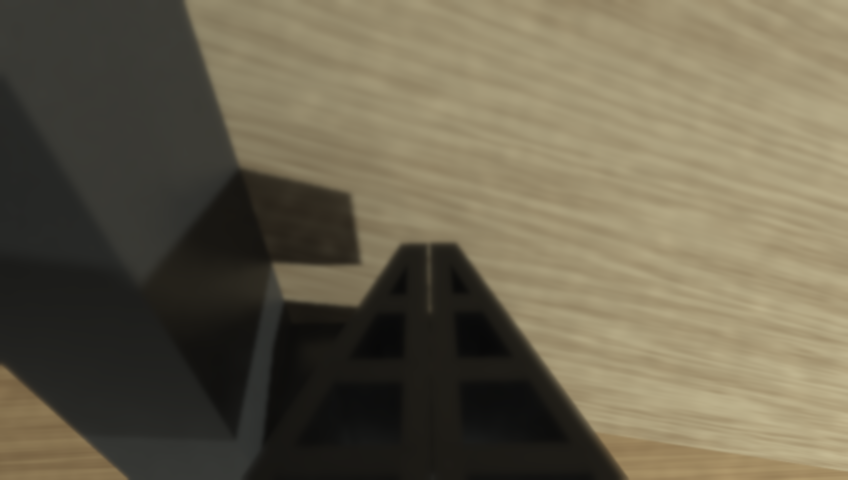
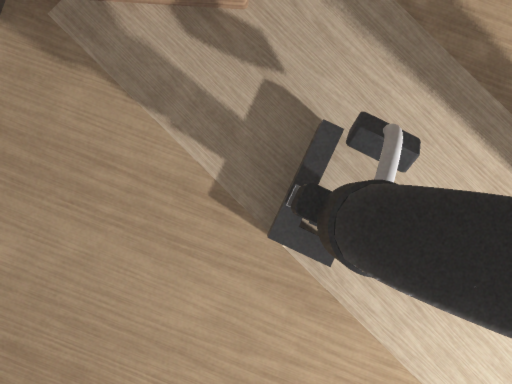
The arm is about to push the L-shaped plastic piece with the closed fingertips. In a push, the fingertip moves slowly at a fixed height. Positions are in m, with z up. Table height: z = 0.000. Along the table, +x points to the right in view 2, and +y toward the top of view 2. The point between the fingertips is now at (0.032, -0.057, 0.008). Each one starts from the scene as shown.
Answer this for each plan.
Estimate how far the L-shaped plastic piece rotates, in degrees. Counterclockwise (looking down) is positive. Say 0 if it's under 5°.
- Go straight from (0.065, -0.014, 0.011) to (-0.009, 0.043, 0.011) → 36
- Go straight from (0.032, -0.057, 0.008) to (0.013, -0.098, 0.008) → -12
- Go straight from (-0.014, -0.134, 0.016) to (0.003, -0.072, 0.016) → 0
